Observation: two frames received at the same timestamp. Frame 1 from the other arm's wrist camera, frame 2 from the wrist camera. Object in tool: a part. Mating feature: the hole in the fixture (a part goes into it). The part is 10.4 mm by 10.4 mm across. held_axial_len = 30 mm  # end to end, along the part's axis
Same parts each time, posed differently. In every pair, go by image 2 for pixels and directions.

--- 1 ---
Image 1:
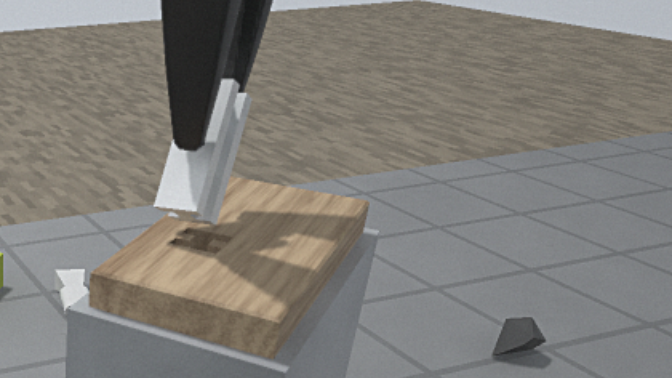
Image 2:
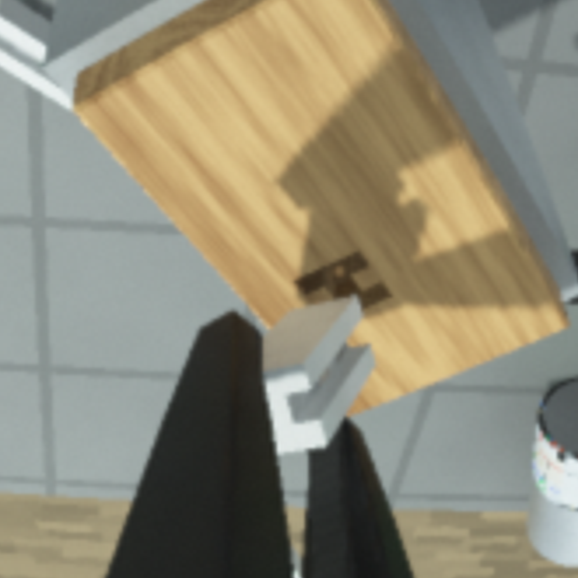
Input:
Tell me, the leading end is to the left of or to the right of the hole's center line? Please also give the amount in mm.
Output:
Left, 2 mm

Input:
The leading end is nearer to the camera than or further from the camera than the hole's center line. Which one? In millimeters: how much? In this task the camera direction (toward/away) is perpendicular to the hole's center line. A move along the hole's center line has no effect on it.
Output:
Further, 4 mm

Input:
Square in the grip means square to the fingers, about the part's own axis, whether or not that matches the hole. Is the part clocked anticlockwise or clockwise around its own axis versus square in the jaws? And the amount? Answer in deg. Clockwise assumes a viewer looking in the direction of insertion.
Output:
Clockwise, 15 degrees

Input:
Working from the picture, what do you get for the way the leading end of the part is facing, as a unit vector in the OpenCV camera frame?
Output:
[0.36, -0.24, 0.90]

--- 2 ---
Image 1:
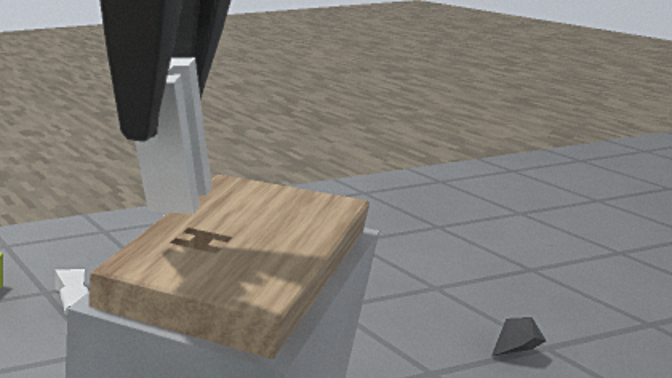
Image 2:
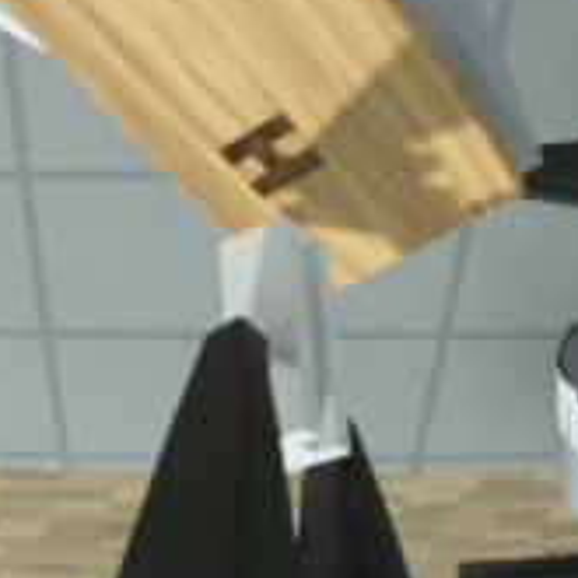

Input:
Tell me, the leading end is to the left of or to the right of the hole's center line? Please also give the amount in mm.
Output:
0 mm

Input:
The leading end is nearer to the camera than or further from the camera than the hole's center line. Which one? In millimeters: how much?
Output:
Further, 7 mm

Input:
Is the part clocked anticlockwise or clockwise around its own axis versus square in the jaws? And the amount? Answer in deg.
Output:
Clockwise, 1 degree

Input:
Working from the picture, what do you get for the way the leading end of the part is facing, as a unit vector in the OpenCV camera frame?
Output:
[-0.03, -0.86, 0.51]

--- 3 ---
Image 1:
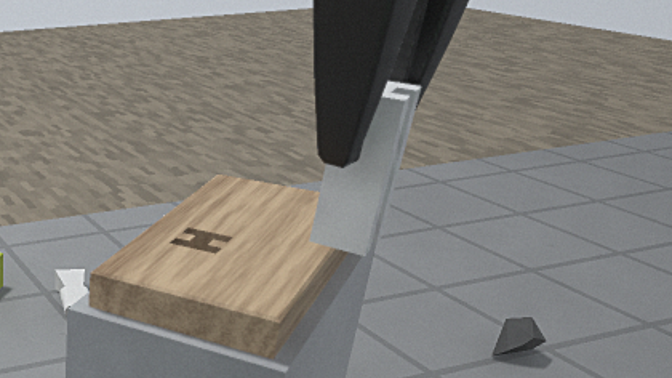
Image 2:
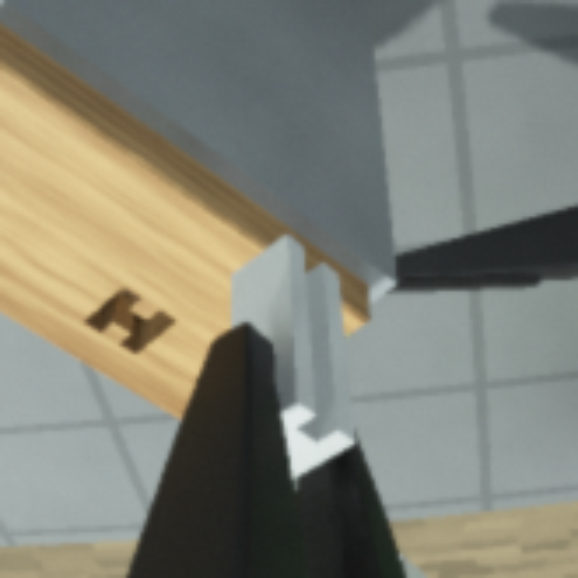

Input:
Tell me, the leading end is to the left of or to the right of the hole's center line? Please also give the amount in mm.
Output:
Right, 22 mm

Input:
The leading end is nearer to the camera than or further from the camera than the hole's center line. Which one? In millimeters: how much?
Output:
Nearer, 22 mm

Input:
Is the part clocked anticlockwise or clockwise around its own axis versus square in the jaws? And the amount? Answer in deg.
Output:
Anticlockwise, 8 degrees

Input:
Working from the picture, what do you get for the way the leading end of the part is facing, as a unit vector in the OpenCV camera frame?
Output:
[0.03, -0.68, 0.74]

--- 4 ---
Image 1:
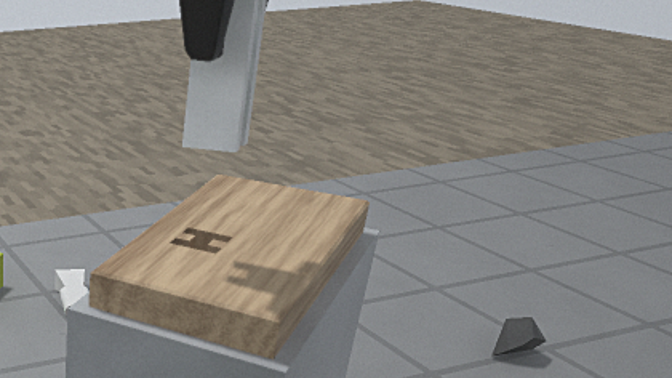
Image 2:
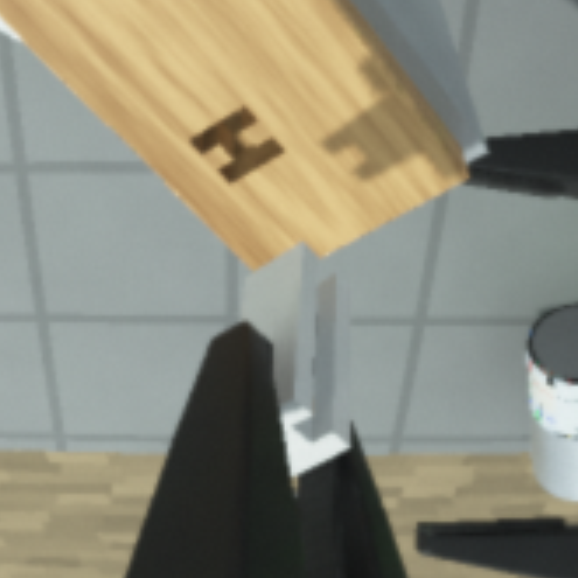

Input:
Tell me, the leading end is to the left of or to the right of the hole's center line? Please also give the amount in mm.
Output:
Right, 8 mm

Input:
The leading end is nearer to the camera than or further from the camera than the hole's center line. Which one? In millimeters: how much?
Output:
Further, 6 mm

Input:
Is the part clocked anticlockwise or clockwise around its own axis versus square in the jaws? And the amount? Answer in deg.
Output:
Anticlockwise, 6 degrees

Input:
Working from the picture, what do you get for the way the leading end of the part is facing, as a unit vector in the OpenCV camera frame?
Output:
[0.12, -0.63, 0.77]

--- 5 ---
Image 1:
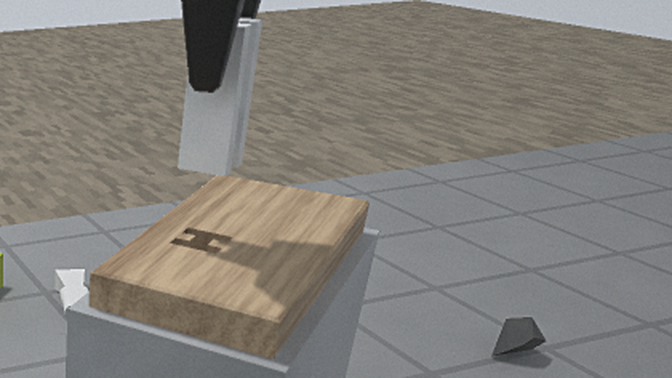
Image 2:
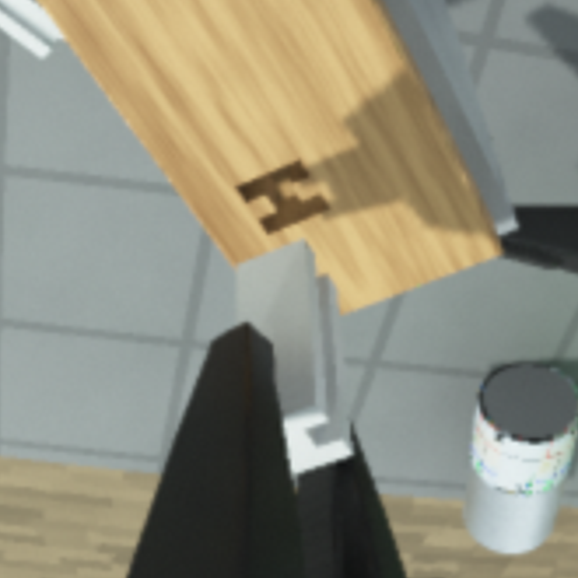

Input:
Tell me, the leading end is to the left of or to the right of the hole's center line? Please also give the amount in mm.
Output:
0 mm

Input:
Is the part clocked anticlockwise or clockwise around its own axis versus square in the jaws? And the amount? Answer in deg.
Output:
Clockwise, 8 degrees

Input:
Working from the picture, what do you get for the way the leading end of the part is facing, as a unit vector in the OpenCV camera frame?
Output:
[0.04, -0.67, 0.74]

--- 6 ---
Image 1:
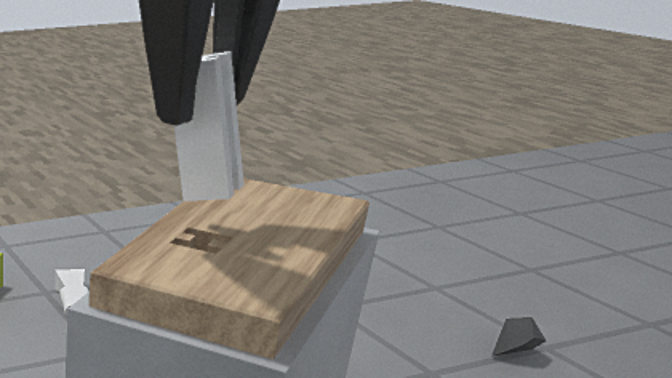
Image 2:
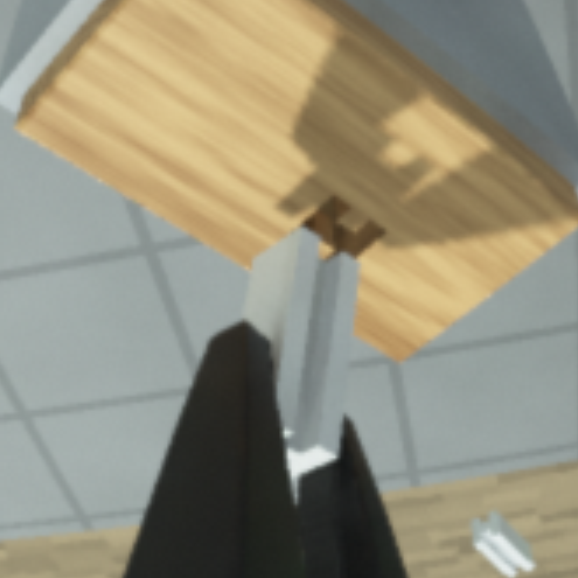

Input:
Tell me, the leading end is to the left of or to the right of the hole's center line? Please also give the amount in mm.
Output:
Left, 4 mm

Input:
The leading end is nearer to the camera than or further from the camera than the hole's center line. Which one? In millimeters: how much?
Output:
Nearer, 4 mm

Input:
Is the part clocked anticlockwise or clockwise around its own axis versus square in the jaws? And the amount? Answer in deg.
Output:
Anticlockwise, 15 degrees

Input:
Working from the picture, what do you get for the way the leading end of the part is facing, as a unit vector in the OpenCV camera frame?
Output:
[0.18, -0.79, 0.59]
